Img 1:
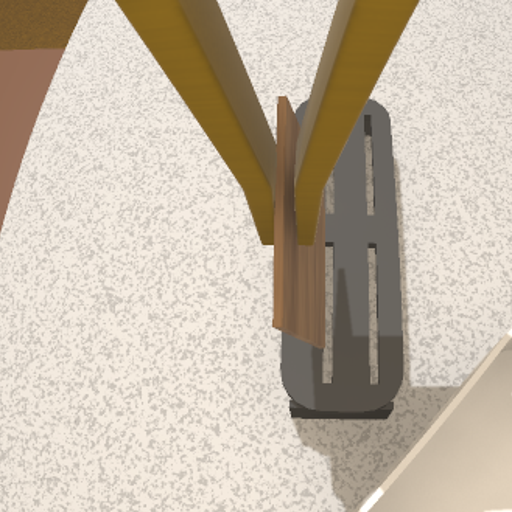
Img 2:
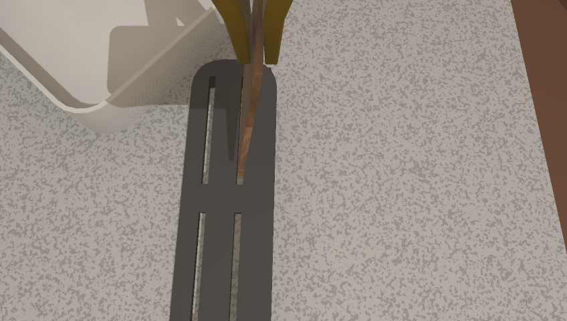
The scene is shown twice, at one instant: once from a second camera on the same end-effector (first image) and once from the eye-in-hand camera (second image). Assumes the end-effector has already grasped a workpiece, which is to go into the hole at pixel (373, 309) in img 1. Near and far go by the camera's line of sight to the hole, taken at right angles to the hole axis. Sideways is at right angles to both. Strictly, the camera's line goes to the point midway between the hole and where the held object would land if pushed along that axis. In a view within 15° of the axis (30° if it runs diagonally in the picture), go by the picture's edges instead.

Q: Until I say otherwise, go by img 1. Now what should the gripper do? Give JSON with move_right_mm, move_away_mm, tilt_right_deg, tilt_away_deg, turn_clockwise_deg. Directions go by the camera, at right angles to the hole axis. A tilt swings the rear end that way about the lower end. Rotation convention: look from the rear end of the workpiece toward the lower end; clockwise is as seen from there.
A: {"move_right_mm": 20.9, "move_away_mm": -3.2, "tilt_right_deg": 7, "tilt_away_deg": 16, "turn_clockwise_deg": 0}
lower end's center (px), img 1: (321, 263)
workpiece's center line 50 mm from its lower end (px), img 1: (290, 218)
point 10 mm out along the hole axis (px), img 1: (376, 298)
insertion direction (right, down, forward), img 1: [-0.01, 0.28, 0.96]
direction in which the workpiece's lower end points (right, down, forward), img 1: [0.16, 0.03, 0.99]
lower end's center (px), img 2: (243, 121)
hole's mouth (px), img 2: (208, 127)
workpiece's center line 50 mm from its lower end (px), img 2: (256, 34)
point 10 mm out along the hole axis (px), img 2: (205, 120)
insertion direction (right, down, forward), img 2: [-0.01, 0.28, 0.96]
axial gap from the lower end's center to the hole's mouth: 25.1 mm
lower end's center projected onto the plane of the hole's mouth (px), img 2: (247, 139)
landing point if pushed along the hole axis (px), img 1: (320, 294)
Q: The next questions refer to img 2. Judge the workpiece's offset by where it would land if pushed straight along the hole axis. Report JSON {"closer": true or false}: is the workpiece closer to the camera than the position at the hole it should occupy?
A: {"closer": true}
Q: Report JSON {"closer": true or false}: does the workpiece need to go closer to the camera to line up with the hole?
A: {"closer": false}
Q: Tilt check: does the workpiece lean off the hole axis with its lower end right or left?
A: left
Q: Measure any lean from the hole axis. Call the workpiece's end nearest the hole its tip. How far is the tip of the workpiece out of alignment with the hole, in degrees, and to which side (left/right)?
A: 14.3 degrees, left
